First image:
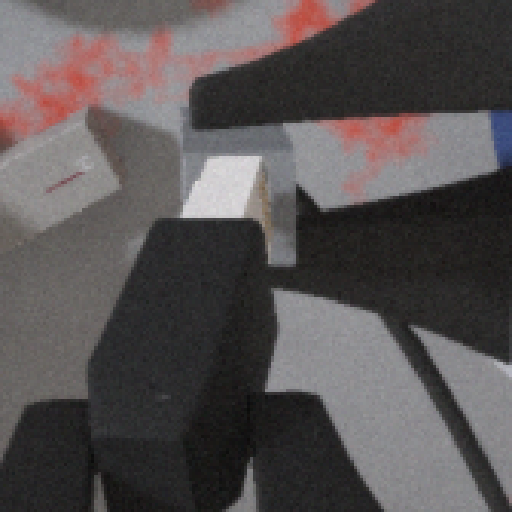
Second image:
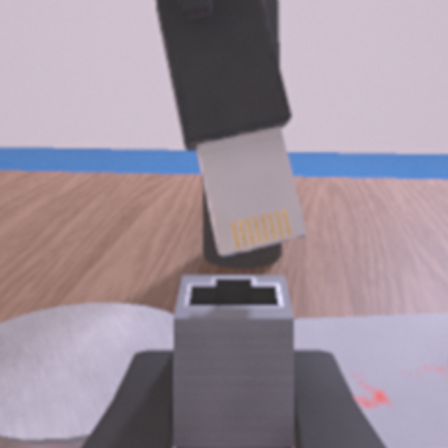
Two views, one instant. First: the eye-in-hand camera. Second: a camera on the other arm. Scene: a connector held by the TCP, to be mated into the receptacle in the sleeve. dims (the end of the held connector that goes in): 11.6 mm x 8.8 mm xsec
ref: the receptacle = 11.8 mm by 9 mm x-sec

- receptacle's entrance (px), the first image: [240, 209]
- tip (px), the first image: [242, 198]
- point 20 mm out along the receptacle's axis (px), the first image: [254, 275]
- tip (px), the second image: [262, 245]
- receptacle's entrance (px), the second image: [233, 295]
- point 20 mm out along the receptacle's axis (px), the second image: [233, 147]
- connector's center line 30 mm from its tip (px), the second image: [214, 37]
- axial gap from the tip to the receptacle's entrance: 6.6 mm
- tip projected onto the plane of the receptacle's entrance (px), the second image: [262, 294]
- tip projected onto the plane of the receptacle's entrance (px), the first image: [238, 180]

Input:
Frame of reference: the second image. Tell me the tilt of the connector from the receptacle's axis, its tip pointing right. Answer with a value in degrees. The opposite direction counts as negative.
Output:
+13

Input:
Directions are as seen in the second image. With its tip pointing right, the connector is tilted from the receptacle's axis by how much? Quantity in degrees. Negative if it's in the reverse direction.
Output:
+13

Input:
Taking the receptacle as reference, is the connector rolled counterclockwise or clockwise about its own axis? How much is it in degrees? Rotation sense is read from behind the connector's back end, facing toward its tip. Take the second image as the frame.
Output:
counterclockwise, 7°

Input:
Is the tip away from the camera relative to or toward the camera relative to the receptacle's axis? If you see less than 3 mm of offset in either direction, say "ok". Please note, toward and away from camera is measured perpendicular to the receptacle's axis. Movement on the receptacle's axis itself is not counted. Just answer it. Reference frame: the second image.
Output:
ok

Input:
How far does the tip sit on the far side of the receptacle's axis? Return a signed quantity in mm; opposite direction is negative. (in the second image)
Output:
+0.3

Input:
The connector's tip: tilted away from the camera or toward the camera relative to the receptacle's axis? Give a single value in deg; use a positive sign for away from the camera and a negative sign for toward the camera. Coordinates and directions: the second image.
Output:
-16

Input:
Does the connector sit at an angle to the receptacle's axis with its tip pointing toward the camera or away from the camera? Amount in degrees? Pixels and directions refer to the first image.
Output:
toward, 10°

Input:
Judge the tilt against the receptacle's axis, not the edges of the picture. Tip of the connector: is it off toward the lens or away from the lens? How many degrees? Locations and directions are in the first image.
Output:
Toward the lens, 10°

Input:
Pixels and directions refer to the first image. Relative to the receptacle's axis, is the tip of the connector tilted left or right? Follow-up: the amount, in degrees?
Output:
right, 18°
